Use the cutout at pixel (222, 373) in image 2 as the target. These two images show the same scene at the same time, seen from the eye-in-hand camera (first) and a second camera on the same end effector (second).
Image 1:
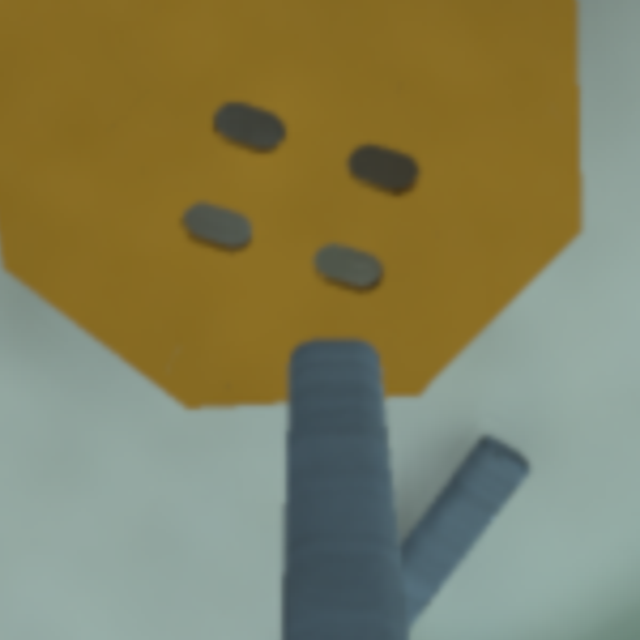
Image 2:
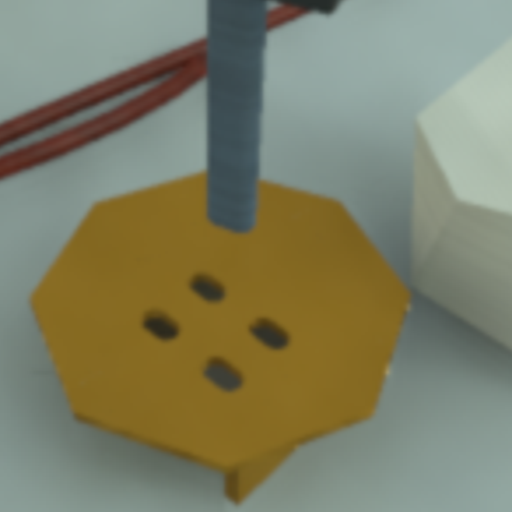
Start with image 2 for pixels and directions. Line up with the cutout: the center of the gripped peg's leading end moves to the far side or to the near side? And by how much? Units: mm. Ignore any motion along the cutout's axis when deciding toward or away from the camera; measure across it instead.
near side, 4.5 mm
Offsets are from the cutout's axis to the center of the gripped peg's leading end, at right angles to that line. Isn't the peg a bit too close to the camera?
No
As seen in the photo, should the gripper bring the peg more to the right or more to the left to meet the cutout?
It should bring it more to the left.
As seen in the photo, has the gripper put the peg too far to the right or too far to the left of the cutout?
It has put it too far to the right.
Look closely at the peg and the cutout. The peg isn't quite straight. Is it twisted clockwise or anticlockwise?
anticlockwise
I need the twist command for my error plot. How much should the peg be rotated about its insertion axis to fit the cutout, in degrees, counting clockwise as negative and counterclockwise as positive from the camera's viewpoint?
-19°
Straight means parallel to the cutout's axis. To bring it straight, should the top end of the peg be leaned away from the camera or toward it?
Lean it 4 degrees away from the camera.
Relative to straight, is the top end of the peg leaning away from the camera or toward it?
It leans 4 degrees toward the camera.
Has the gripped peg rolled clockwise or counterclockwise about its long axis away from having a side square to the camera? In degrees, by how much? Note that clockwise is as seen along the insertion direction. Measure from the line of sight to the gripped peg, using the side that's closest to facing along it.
clockwise, 23°
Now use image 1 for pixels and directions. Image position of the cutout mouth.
(348, 268)
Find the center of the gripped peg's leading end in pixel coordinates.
(334, 360)
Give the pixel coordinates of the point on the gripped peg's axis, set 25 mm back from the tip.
(342, 573)
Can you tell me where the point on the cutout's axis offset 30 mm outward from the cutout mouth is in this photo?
(349, 414)
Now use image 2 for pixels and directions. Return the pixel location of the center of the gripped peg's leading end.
(231, 220)
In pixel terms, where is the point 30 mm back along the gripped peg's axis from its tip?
(236, 57)
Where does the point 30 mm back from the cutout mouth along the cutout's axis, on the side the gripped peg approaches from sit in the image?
(225, 241)
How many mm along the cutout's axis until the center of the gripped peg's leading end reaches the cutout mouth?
29.5 mm
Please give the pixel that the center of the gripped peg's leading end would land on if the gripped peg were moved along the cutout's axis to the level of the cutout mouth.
(227, 351)
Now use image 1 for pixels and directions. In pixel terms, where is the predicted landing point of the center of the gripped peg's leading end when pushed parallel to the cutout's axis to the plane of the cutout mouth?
(337, 228)
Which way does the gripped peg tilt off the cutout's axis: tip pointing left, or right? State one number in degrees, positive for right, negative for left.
-2
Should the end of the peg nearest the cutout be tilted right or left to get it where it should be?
right
